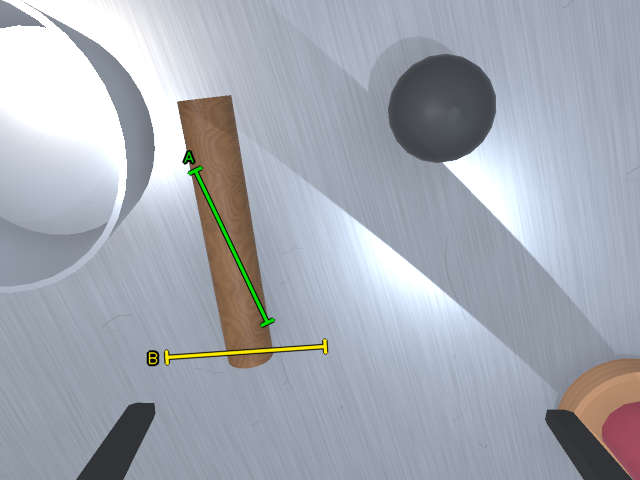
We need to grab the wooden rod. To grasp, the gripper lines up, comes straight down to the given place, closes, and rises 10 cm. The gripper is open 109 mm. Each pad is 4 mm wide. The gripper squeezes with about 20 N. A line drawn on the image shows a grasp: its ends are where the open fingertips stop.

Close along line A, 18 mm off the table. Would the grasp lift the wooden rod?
No
